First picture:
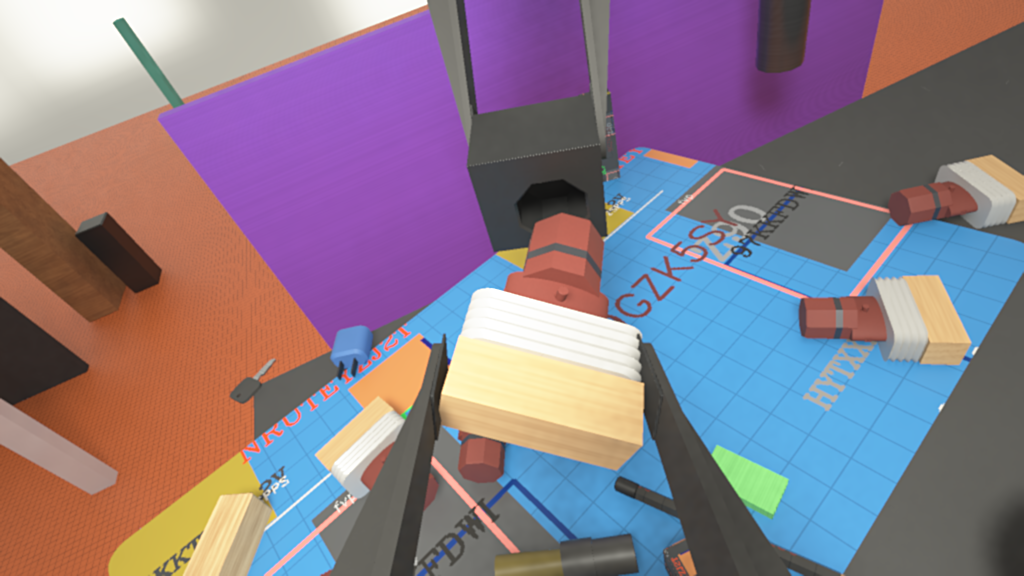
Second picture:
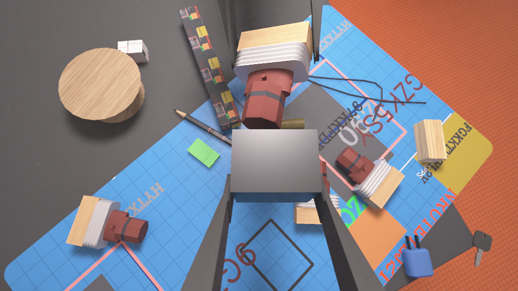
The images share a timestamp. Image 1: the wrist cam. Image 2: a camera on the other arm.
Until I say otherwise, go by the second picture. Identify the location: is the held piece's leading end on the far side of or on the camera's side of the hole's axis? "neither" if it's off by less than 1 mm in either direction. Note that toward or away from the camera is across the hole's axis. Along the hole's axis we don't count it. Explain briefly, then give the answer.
The second picture: tip at [260, 125], hole at [266, 144]
The first picture: tip at [566, 240], hole at [552, 210]
Let g be the gap along the axis, d the offset away from the second picture's camera, and s the offset to the right in the second picture
s ≈ -4.6 mm
In the second picture it looks 14.1 mm out along the axis: 0.94 g - 0.33 d = 14.1
In the first picture it looks 12.1 mm out along the axis: 0.64 g + 0.77 d + 0.05 s = 12.1
Solving: g = 16.0 mm, d = 2.7 mm
So: far side

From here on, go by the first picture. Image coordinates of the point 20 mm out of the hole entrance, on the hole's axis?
[554, 243]

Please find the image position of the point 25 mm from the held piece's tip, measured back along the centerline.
[558, 287]

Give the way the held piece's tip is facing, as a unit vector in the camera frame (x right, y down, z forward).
[0.18, -0.75, 0.63]

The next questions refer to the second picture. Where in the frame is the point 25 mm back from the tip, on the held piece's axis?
[266, 96]

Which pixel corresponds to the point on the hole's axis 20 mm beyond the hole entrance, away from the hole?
[266, 118]

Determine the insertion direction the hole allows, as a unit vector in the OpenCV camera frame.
[0.00, 0.94, -0.33]

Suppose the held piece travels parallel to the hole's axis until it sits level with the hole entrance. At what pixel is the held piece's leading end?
[260, 145]

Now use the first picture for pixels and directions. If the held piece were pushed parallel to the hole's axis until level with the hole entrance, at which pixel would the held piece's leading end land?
[564, 214]

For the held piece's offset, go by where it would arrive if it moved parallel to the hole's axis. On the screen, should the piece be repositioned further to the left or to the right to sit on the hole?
It should be repositioned further to the left.

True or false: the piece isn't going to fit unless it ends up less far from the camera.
True

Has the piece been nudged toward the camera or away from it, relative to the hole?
Away from it
